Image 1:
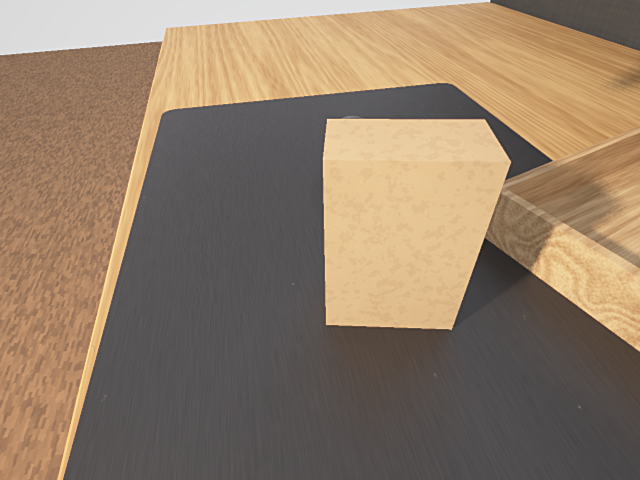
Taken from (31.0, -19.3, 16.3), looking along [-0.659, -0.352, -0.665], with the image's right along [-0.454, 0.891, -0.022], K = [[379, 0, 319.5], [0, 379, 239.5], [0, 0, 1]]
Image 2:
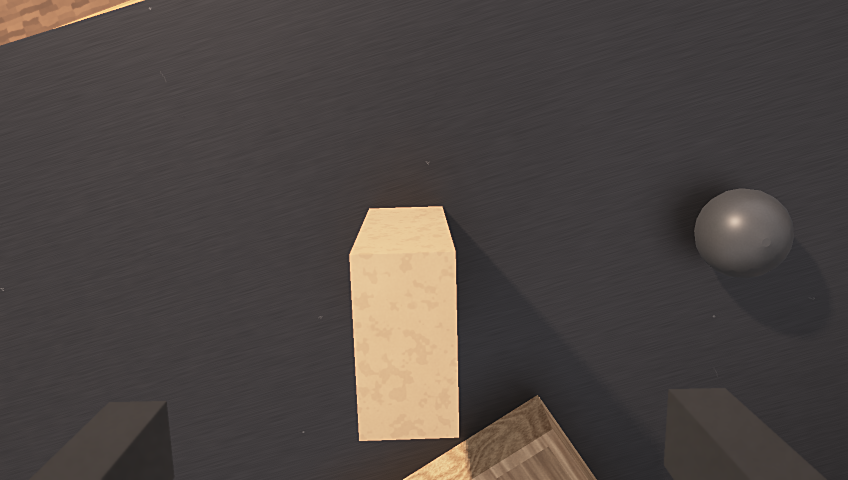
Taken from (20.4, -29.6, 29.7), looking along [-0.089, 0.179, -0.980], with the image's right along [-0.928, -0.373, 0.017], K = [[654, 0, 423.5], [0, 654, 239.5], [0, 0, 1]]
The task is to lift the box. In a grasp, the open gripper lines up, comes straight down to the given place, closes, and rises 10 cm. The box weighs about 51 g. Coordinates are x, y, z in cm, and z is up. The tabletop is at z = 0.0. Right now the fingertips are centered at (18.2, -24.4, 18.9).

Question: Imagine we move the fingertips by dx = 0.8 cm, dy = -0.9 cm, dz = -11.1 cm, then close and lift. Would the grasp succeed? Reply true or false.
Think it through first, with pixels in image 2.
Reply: Open fingertips: (274, 244) and (532, 239)
Their height above the table: 7.9 cm
Way in: clear.
The fingers overlap it by 1.7 cm from their tips.
Width at the pads: 3.2 cm
Once gripped, the pads press on it head-on.
Weight: about 51 g
Center of mass: (407, 305), 3.0 cm horizontally from the middle of where it's gripped
The pads can hold that.
Answer: true

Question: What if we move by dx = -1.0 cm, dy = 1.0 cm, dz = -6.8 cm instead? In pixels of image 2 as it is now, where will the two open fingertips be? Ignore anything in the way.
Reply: (281, 362) and (590, 355)

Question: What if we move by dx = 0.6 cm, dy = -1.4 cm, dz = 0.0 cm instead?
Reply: (162, 354) and (667, 343)
